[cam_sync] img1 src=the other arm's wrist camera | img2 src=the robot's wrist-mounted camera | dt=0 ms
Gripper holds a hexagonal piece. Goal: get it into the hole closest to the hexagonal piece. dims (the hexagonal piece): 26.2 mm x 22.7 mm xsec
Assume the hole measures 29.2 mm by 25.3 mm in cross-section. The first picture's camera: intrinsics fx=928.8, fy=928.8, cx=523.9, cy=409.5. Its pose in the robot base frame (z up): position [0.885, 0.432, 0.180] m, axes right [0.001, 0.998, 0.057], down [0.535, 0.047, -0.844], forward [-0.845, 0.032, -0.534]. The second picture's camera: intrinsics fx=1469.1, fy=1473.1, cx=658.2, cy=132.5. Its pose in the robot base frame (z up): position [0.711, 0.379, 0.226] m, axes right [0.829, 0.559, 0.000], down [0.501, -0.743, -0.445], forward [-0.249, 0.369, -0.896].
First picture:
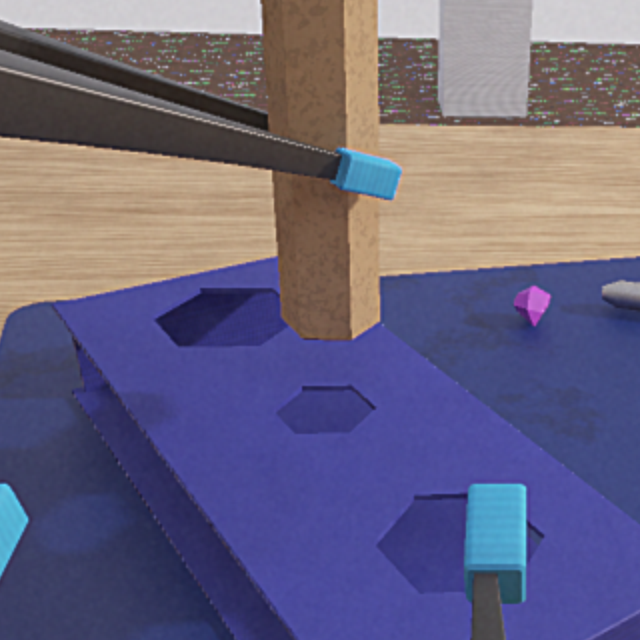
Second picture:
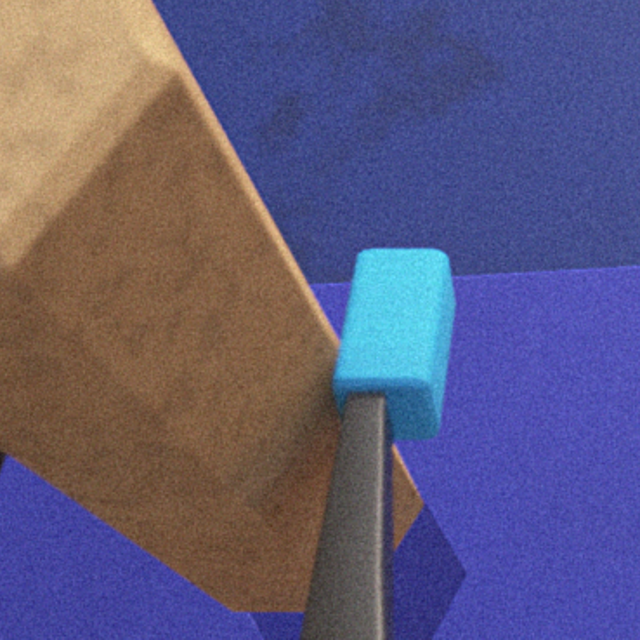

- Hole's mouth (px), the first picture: [324, 408]
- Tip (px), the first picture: [330, 323]
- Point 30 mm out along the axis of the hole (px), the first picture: [318, 314]
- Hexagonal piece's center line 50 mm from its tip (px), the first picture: [324, 139]
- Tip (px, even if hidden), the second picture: [307, 507]
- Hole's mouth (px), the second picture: [351, 581]
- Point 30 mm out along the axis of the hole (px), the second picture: [299, 533]
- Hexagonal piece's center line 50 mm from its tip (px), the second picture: [180, 359]
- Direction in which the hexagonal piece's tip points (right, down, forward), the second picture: [0.00, 0.46, 0.89]
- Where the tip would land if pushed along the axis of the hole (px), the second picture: [352, 552]
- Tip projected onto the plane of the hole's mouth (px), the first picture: [335, 405]

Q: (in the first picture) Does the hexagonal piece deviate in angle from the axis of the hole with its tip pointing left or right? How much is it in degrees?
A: Left, 1°

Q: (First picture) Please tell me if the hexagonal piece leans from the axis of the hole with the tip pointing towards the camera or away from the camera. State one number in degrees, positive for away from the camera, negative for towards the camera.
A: 0

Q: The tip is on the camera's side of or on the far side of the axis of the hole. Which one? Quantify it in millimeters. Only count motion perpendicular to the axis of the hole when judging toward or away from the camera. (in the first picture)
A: Far side, 1.6 mm

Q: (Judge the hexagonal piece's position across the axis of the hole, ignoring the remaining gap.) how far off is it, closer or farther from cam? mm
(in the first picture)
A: farther, 1.6 mm

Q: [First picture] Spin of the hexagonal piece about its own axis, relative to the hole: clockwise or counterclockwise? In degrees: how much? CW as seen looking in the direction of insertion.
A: Clockwise, 3°

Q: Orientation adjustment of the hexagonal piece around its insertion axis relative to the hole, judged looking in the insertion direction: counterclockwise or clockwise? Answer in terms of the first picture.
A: counterclockwise

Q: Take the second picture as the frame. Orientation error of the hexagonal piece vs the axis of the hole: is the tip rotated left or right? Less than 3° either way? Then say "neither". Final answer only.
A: neither
